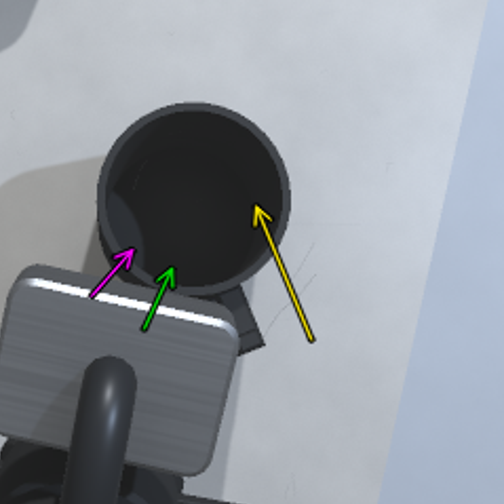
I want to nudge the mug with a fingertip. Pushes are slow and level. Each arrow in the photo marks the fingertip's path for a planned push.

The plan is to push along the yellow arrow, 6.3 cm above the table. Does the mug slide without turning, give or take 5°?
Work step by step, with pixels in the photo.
The push goes from (311, 339) to (256, 207).
In the photo, it goes mostly up.
The center of mass is at (190, 225). Projected to the push's height, it's at (192, 221).
The push's line passes right of the center of mass.
Pushing up, right of the center of mass, turns it counterclockwise.
Answer: No.
